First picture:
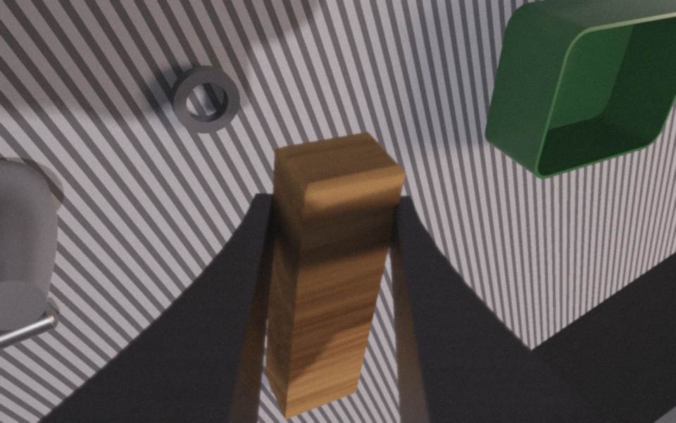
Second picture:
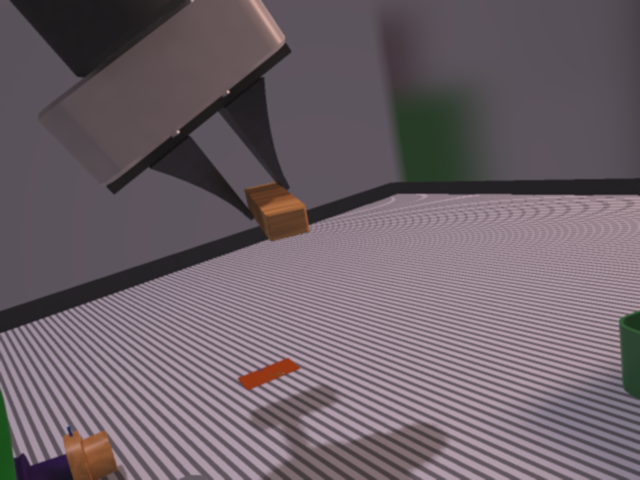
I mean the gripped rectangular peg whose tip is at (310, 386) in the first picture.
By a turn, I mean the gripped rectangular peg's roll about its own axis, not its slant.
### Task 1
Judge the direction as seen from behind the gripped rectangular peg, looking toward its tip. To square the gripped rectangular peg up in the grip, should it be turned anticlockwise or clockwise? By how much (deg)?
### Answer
27° clockwise
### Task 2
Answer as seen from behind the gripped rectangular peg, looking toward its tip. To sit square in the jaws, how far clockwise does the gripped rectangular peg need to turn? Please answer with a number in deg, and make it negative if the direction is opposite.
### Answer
27
